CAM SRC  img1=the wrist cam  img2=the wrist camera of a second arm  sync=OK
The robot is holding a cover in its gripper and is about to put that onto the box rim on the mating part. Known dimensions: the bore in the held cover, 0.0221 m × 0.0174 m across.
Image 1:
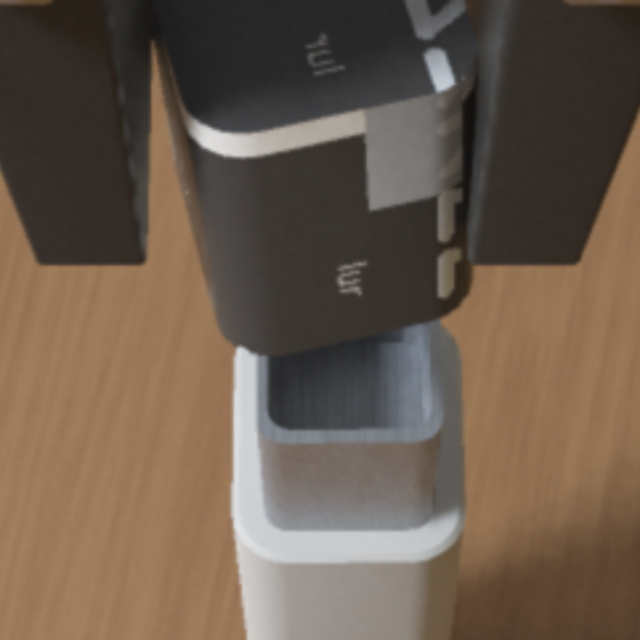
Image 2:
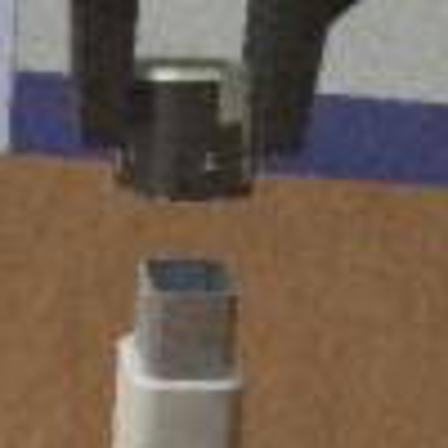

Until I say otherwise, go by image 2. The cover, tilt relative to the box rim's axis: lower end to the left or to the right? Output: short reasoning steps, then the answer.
Lower end at [182, 189]
20 mm back along its center line: [184, 77]
If it were straight, that would be at [191, 79]
The difference has a component of 7.2 px to the left
At about 5.7 px/mm, that's 7.2 / 5.7 = 1.3 mm
Its top leans asin(1.3 / 20) = 4° that way, so its lower end points to the right
Answer: right
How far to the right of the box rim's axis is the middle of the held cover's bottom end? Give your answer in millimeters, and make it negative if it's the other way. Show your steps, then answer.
Lower end at [182, 189], box rim at [188, 276]
Gap along the axis ≈ 16.3 mm
Pushed straight on, it lands at [176, 275]
Its miss has a component of 11.9 px to the left
Scale that way ≈ 5.52 px/mm
Offset = 11.9 / 5.52 = 2.2 mm
Answer: -2.2
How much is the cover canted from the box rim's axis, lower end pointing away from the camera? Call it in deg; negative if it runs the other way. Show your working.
If it were straight, the cover would be seen about 74° from end-on
It's seen about 80° from end-on
Its top leans 80 - 74 = 6° further from the camera, so its lower end points nearer to the camera
Answer: -6
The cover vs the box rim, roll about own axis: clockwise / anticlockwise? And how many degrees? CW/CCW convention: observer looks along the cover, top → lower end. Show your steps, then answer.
Across its lower end, its midline runs from [131, 192] to [233, 186]
Matched to the box rim, that would run from [127, 190] to [237, 188]
So it's rolled about 13° anticlockwise
Answer: anticlockwise, 13°
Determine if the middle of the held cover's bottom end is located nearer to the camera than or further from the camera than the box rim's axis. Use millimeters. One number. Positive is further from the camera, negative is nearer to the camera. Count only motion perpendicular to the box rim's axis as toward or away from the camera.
-0.3
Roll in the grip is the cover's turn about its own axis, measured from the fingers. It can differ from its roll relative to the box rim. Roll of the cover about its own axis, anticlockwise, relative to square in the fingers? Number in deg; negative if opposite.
13
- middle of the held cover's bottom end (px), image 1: [320, 218]
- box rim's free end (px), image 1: [348, 336]
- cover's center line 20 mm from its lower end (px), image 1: [303, 13]
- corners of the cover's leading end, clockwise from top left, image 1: [165, 130], [405, 77], [486, 311], [228, 370]
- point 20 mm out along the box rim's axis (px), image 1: [348, 189]
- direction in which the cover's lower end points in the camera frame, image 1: [0.06, 0.43, 0.90]
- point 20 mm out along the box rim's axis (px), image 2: [196, 169]
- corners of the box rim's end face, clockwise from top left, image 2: [138, 257], [220, 258], [241, 296], [153, 294]
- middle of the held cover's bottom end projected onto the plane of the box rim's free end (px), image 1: [323, 335]
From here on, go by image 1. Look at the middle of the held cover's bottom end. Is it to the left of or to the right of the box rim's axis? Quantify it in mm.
left, 2.2 mm
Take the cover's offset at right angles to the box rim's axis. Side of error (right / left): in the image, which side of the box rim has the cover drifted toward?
Left
